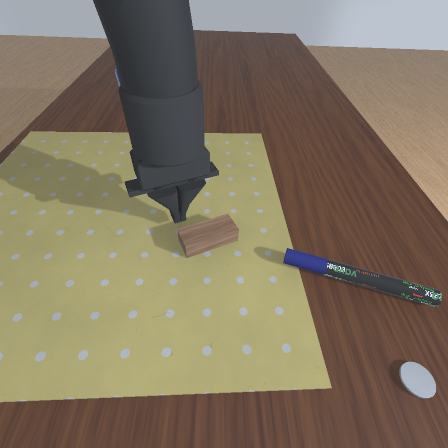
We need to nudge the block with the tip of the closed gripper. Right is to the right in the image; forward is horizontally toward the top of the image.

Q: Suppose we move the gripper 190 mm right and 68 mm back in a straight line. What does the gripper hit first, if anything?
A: The block
